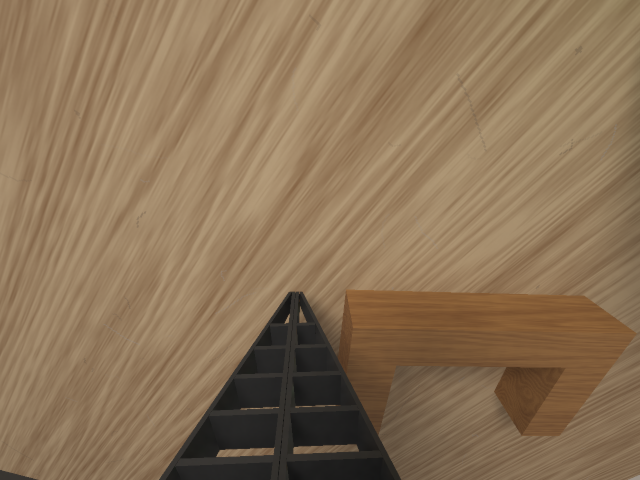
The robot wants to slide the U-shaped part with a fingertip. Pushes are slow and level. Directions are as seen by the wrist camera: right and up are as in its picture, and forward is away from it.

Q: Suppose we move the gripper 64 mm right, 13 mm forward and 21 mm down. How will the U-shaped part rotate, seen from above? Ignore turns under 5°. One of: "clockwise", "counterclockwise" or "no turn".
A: no turn

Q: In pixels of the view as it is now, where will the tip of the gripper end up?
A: [416, 333]

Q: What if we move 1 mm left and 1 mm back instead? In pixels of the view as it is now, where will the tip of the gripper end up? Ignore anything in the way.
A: [294, 299]
